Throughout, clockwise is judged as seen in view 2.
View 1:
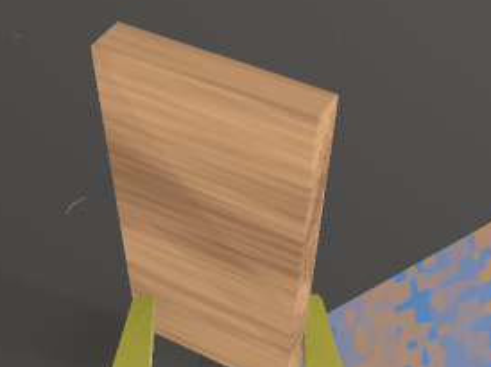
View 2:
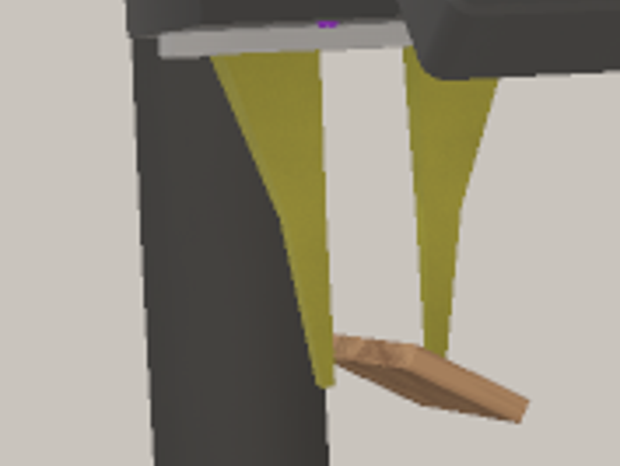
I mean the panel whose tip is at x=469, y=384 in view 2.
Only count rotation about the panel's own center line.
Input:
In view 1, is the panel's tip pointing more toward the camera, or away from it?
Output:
toward

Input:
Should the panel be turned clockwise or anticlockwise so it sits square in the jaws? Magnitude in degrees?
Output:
anticlockwise, 29 degrees
